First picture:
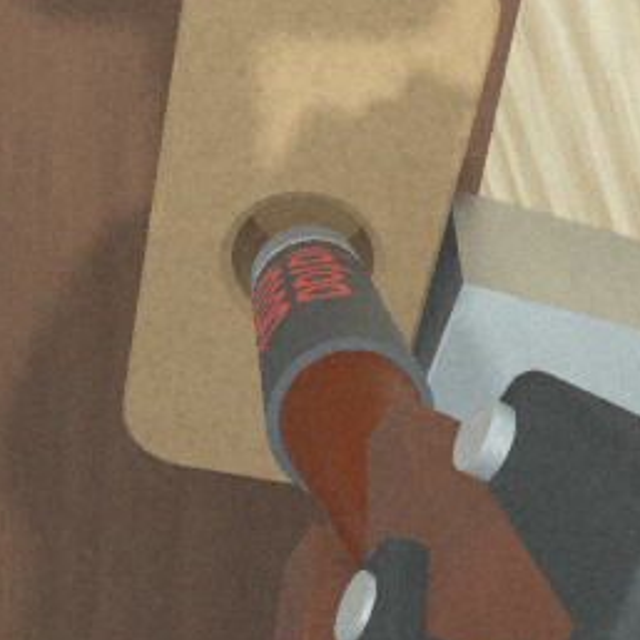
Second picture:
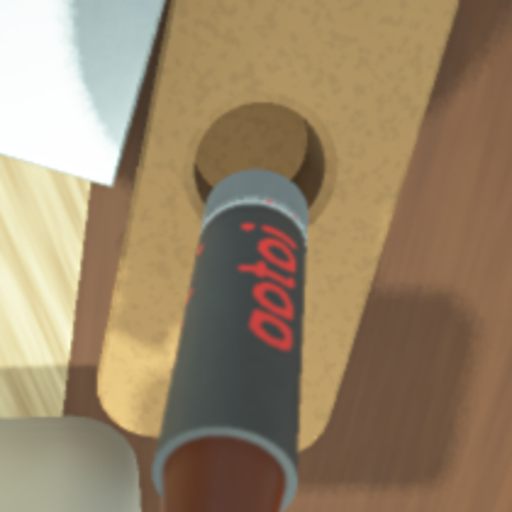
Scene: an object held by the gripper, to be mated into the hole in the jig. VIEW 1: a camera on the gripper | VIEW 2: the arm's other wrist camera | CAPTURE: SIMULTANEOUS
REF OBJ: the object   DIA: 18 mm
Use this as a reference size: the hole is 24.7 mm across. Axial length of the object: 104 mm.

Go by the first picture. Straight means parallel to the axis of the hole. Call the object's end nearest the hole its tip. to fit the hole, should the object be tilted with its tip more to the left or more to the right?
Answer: right
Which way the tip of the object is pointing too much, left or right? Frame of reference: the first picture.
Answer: It points too much to the left.
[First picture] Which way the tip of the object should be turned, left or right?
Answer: It should be turned to the right.
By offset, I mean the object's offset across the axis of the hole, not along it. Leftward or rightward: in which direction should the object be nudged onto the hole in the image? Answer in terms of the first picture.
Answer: Leftward
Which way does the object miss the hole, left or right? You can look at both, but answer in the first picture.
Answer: right
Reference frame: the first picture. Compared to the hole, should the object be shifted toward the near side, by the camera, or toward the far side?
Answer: Toward the far side, 5 mm.
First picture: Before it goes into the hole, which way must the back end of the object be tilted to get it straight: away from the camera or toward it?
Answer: The back end must be tilted 17° away from the camera.
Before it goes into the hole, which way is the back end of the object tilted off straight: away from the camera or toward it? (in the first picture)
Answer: The back end is tilted 17° toward the camera.
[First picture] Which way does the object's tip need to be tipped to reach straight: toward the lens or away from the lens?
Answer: Toward the lens, by 17°.
